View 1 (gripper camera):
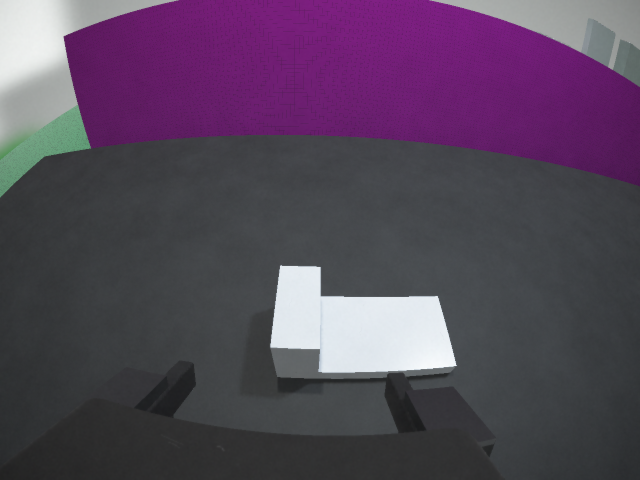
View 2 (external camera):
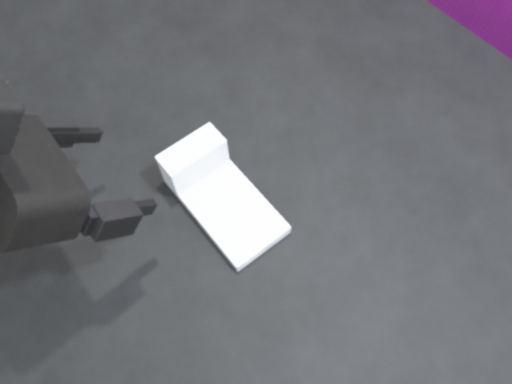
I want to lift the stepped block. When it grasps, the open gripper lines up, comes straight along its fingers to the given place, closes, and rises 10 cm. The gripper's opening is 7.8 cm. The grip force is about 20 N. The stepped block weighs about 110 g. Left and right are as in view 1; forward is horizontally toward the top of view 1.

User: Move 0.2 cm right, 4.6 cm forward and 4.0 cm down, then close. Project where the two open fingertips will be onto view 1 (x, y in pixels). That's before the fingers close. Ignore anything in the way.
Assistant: [235, 331] and [366, 336]

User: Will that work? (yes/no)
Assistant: yes

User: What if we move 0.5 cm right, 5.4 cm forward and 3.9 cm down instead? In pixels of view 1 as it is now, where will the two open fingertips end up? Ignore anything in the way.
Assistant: [240, 319] and [369, 324]

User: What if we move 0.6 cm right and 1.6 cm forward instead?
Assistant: [216, 343] and [395, 350]

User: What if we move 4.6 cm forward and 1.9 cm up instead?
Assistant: [208, 264] and [380, 271]

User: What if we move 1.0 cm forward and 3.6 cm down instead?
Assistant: [220, 384] and [368, 391]

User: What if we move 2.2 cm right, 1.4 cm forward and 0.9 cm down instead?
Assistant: [252, 359] and [422, 361]

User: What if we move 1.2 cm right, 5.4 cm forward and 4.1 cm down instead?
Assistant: [253, 321] and [380, 325]

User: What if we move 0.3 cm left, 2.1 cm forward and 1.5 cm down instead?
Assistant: [207, 346] and [366, 355]

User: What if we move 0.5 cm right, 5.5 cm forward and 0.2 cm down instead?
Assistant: [230, 279] and [381, 284]
